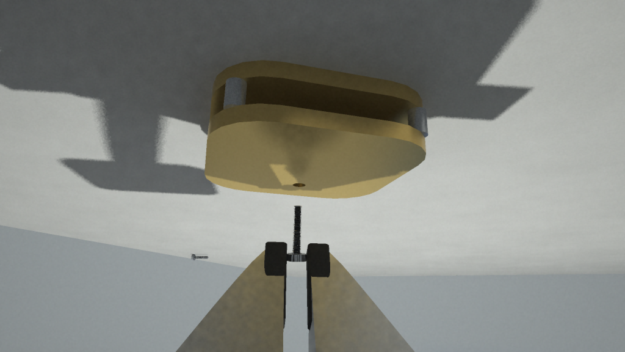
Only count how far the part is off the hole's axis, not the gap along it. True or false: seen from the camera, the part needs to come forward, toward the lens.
True
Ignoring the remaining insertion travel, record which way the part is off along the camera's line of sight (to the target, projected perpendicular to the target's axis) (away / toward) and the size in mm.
Away, 3.9 mm
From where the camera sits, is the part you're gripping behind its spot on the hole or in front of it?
Behind
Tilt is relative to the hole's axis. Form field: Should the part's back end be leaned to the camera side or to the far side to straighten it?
The back end should be leaned 13° to the camera side.
